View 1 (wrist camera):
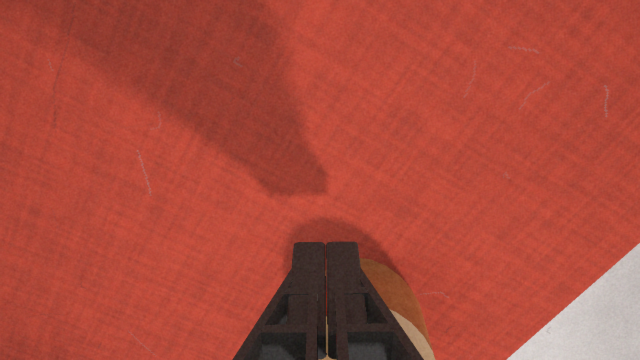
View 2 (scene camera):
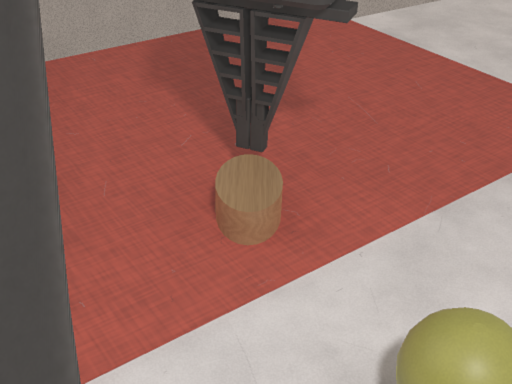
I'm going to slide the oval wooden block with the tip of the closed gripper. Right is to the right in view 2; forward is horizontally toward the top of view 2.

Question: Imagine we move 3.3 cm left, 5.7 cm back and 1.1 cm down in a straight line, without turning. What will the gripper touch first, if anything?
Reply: The oval wooden block
